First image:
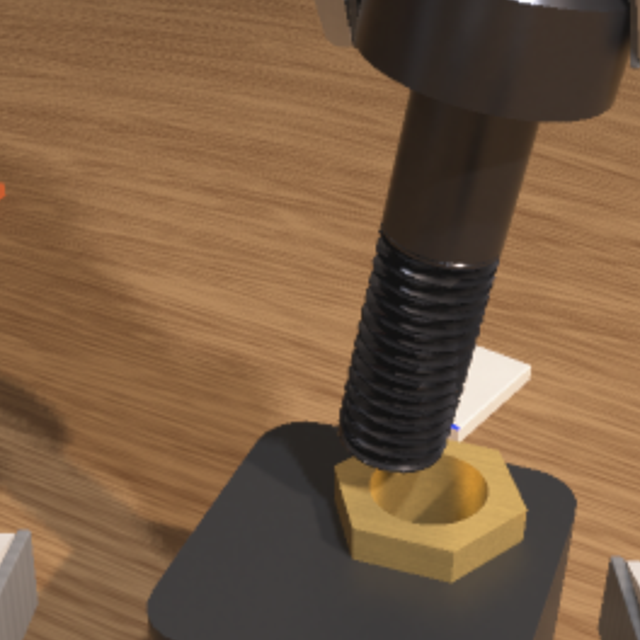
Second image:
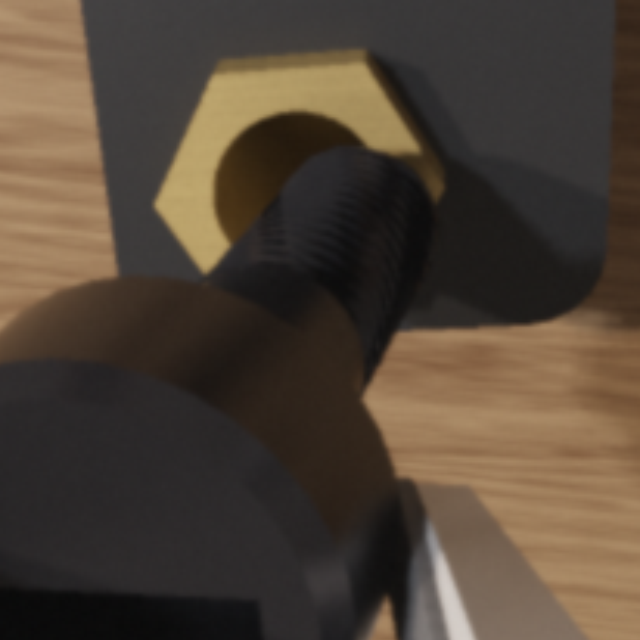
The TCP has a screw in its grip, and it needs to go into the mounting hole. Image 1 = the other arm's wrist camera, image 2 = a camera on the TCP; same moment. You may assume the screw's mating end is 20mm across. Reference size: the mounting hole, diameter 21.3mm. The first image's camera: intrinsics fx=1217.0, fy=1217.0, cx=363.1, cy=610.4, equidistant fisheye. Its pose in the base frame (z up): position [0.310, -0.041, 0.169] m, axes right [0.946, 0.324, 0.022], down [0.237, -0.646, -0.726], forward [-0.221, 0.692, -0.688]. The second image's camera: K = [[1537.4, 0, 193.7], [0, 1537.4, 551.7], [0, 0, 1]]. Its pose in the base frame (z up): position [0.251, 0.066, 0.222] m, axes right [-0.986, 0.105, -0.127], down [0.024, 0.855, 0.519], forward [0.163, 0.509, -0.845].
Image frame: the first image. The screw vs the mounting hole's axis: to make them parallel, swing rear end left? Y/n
yes

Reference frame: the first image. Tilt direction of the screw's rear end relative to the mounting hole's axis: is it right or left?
right

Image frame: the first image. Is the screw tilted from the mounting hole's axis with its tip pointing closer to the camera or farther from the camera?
farther

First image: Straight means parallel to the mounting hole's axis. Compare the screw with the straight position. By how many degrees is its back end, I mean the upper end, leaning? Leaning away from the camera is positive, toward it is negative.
-5°

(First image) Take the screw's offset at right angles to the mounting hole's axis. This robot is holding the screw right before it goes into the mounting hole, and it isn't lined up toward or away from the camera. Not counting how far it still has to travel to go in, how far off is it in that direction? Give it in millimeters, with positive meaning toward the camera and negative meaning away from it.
-4 mm

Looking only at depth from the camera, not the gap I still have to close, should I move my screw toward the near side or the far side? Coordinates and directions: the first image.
Toward the near side.
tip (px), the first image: (390, 438)
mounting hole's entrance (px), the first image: (429, 487)
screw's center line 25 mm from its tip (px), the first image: (419, 325)
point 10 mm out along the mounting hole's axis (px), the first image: (432, 441)
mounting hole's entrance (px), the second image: (297, 196)
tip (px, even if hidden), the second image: (360, 225)
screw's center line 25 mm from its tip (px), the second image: (310, 297)
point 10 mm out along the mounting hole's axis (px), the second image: (291, 224)
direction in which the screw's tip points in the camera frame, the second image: [0.30, -0.48, 0.82]
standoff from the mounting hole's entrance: 8 mm
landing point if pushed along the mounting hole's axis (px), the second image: (362, 204)
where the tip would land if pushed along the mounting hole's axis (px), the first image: (389, 473)

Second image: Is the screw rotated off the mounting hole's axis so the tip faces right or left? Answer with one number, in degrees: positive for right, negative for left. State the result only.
+10

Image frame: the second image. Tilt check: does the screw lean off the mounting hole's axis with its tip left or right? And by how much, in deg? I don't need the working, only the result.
10° right
